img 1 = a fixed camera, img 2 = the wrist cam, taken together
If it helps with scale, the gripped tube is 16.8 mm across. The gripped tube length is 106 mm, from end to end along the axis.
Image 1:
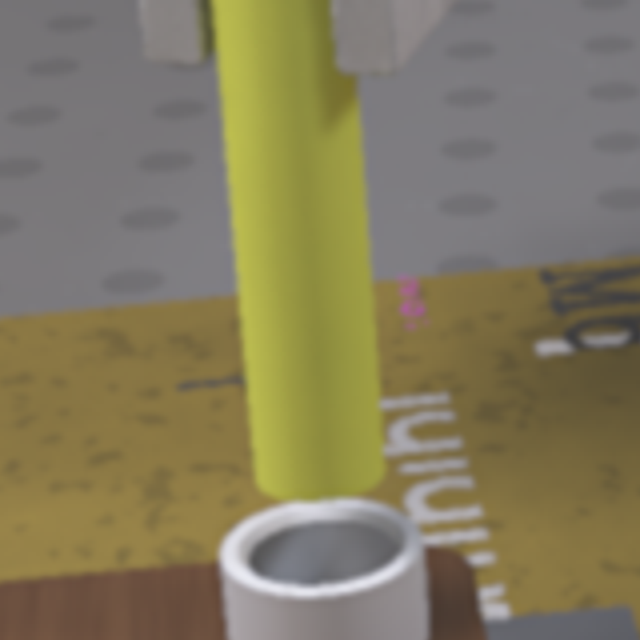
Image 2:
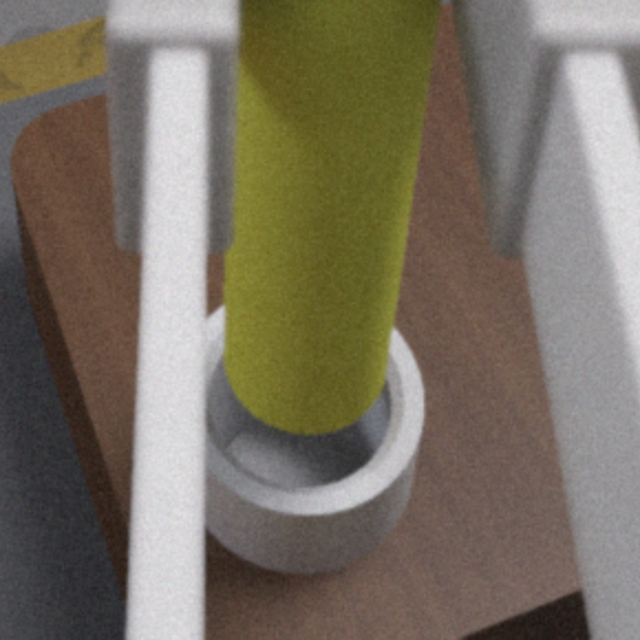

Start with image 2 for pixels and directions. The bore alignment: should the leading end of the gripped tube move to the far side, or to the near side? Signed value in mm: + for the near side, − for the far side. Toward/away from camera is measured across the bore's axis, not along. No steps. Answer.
-1
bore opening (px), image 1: (322, 545)
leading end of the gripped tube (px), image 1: (320, 473)
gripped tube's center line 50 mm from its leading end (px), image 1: (291, 112)
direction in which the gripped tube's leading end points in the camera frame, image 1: [0.02, 0.91, 0.41]
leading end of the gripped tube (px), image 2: (305, 355)
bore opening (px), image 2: (300, 391)
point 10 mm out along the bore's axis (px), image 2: (304, 342)
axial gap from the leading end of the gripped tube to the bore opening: 10 mm
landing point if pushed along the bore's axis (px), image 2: (301, 405)
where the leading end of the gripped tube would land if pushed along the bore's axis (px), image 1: (326, 540)
